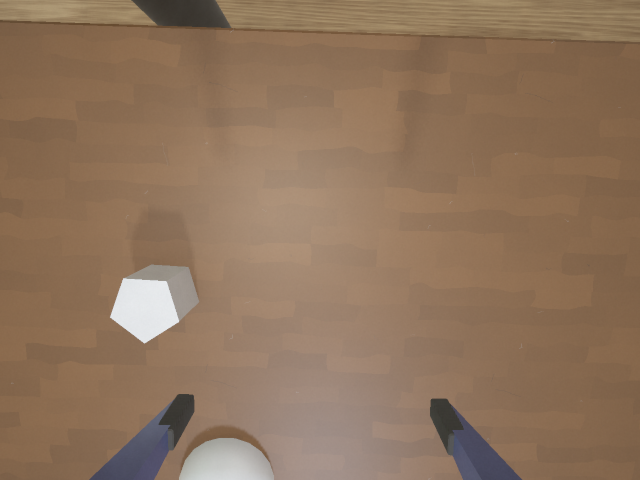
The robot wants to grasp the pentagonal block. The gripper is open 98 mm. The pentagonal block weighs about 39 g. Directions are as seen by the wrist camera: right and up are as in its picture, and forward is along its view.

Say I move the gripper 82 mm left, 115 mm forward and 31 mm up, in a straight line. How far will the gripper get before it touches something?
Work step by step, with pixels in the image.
Path of the gripper's tip: [312, 405] to [197, 294]
Height above the table: 113 mm to -5 mm
After 89 mm, a finger hits the pentagonal block at [135, 328].
Answer: About 89 mm
